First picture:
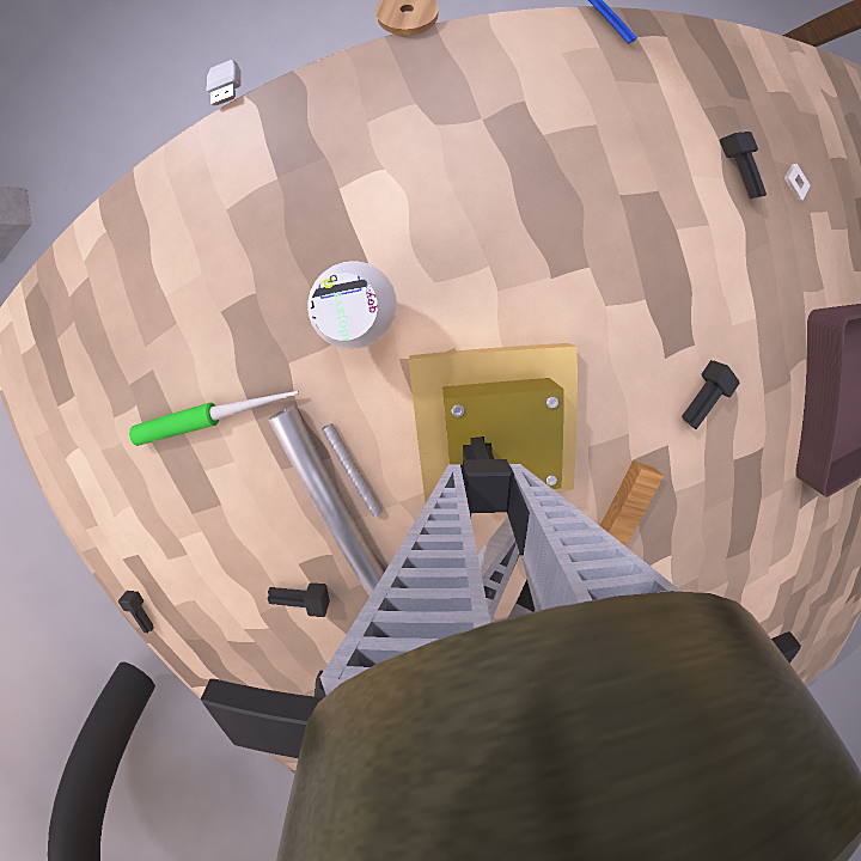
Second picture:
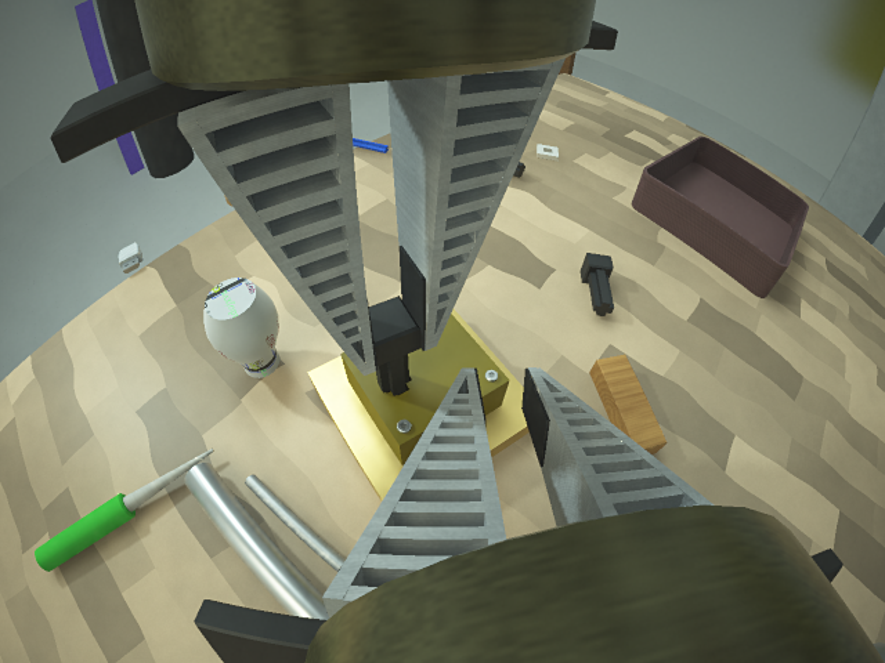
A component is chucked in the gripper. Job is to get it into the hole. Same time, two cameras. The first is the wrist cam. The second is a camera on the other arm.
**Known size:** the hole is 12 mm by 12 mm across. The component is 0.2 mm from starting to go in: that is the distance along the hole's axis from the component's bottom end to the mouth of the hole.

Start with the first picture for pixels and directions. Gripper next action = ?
Roll the component 6 degrees anticlockwise, as seen from its back end. Shift the component 1.2 mm to the right. Then push it straight in.
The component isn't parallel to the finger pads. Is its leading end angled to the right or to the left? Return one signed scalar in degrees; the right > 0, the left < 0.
0
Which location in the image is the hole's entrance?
(478, 449)
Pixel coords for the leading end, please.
(475, 449)
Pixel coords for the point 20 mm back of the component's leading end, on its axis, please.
(481, 469)
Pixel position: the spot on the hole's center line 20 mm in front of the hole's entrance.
(484, 468)
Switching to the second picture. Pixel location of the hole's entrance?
(396, 381)
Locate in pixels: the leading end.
(393, 382)
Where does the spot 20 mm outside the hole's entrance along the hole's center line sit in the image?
(393, 353)
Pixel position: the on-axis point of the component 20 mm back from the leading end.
(390, 354)
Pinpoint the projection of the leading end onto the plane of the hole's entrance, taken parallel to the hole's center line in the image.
(393, 383)
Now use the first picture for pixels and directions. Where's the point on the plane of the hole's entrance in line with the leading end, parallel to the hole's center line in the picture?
(475, 449)
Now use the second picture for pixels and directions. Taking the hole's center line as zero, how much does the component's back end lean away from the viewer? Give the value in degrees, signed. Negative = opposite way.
0
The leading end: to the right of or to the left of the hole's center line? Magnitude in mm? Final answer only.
1.1 mm left
